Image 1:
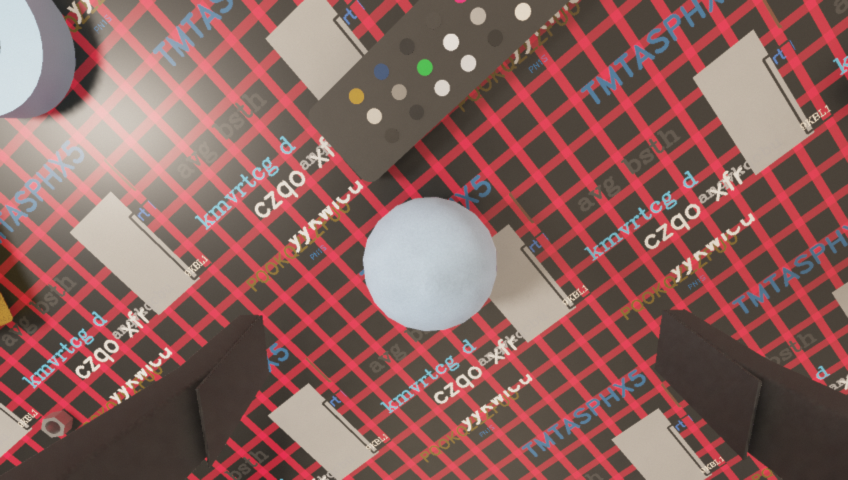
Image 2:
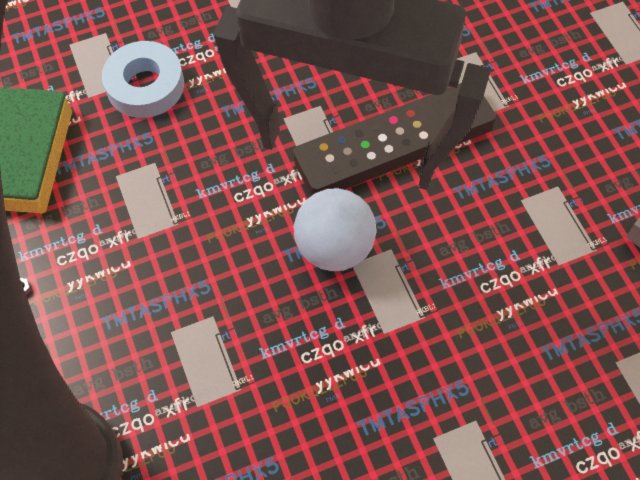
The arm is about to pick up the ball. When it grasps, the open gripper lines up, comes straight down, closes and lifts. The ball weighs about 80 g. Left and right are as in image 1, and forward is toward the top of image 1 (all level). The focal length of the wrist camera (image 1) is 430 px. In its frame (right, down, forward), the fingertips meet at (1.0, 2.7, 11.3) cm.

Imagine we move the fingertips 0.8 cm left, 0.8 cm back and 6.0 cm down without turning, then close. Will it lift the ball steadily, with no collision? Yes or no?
No

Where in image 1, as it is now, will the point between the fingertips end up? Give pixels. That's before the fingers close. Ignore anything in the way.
(429, 290)

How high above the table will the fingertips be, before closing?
6.6 cm

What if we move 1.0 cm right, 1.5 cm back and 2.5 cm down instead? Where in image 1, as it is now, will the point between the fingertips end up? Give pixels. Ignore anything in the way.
(485, 346)

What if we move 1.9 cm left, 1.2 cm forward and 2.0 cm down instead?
(393, 274)

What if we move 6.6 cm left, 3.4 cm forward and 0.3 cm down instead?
(201, 213)

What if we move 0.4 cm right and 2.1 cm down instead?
(469, 309)

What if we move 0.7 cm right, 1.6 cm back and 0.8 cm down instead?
(481, 380)

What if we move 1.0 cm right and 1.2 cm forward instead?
(503, 301)

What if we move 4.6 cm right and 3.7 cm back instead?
(619, 461)
